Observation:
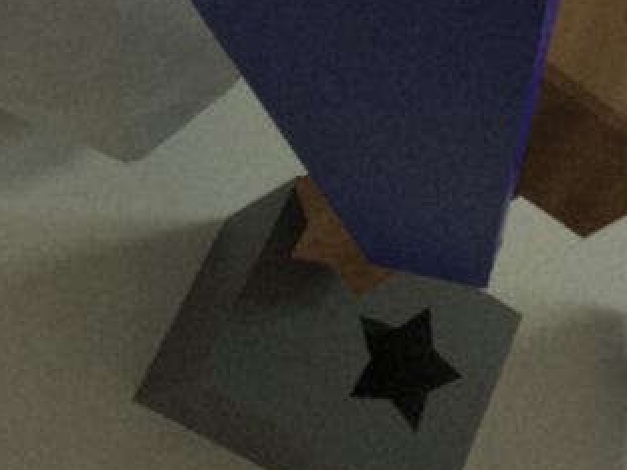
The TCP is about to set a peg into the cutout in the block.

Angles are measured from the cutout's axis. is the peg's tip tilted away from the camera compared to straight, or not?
no

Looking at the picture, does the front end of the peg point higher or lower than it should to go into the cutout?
lower

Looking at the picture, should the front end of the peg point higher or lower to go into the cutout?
higher

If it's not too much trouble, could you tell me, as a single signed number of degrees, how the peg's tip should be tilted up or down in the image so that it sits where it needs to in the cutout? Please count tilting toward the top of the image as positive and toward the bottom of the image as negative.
+8°

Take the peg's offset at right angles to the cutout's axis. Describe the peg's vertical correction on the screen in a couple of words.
Move it down

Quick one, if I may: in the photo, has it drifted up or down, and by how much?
Up, 19 mm

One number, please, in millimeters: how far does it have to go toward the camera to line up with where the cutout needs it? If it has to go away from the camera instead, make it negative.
-4 mm
